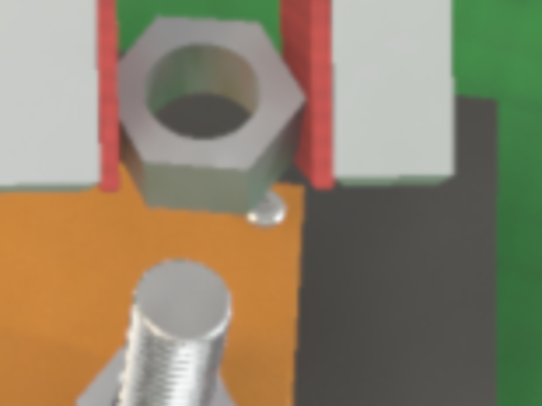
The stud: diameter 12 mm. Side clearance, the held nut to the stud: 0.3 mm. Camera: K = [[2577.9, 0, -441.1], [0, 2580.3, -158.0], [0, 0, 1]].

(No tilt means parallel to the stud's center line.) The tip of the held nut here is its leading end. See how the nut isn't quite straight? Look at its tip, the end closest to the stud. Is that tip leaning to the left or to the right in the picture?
Right

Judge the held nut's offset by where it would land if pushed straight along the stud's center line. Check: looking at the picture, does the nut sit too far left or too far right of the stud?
Too far left

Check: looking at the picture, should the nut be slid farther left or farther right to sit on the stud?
Farther right

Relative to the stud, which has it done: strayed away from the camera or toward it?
away

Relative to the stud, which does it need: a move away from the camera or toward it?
toward

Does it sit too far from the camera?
Yes.
